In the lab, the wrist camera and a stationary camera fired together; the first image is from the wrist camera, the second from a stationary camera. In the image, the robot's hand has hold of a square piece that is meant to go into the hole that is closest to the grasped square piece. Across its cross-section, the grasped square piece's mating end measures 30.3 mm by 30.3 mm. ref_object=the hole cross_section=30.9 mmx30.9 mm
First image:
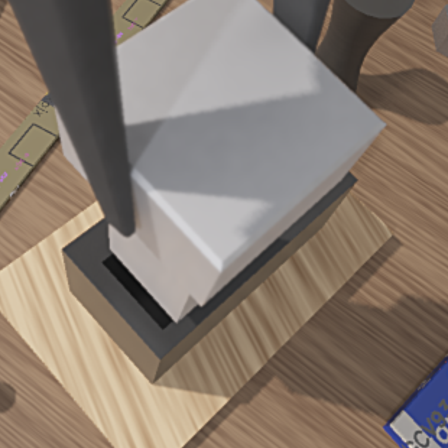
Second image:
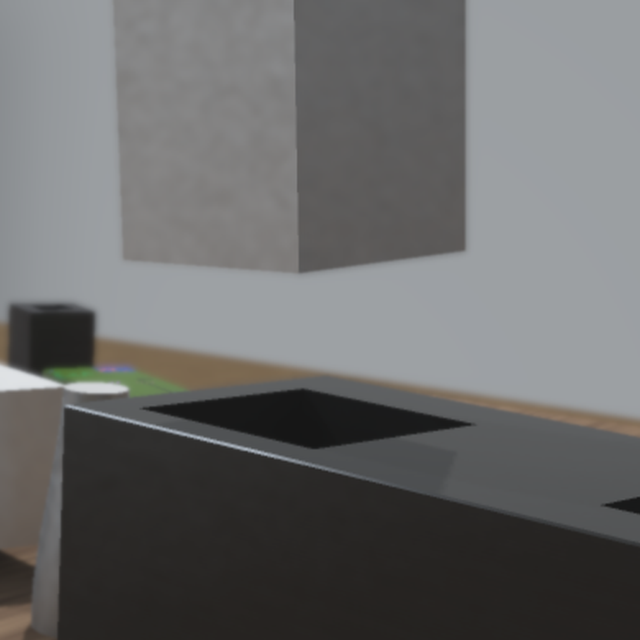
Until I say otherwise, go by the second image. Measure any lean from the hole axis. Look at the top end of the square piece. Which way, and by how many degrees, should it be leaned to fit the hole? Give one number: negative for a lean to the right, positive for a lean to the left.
-4.3°

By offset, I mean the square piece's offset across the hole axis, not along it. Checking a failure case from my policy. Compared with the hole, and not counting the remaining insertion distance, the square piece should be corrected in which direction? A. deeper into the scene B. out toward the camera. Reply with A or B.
A

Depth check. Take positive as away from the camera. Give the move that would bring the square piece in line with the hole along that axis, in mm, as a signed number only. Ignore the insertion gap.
+2.9

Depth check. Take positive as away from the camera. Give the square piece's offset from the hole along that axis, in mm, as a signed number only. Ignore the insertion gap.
-2.9

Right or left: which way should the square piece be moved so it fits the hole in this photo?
right

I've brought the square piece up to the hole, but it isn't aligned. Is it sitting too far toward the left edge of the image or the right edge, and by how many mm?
The left edge, 2.9 mm
